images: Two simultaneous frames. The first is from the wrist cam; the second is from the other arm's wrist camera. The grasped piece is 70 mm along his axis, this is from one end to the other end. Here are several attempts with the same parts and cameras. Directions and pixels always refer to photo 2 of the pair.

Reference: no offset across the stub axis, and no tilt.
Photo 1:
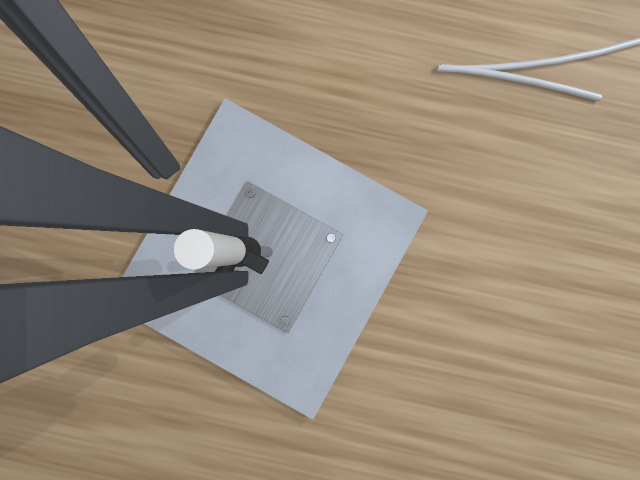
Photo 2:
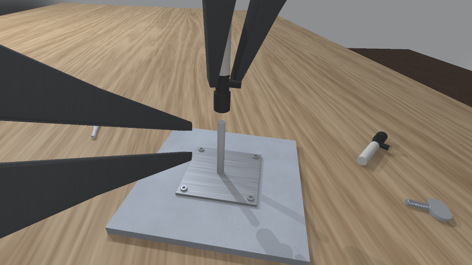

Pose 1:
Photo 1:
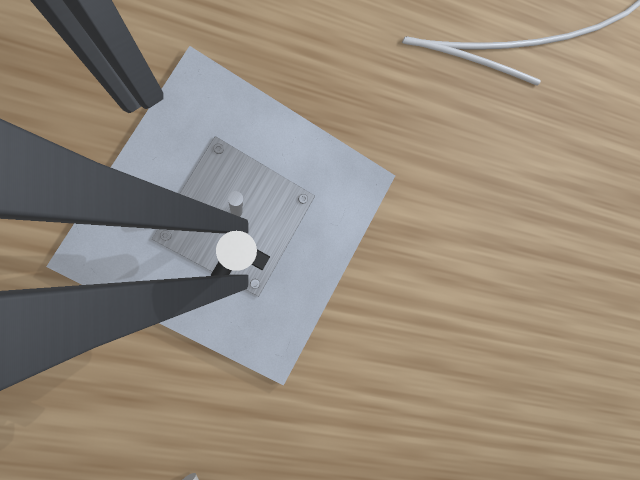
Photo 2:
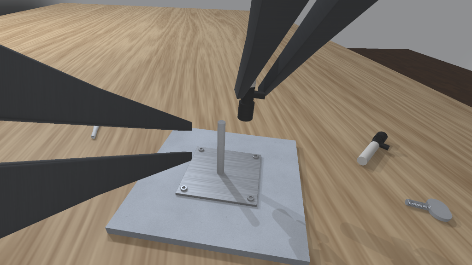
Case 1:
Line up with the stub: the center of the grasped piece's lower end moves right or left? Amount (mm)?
left, 19 mm
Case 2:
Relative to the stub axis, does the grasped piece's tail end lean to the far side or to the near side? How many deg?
far side, 1°
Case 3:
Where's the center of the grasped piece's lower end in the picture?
[244, 118]
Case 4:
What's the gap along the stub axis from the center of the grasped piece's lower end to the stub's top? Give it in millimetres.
0 mm
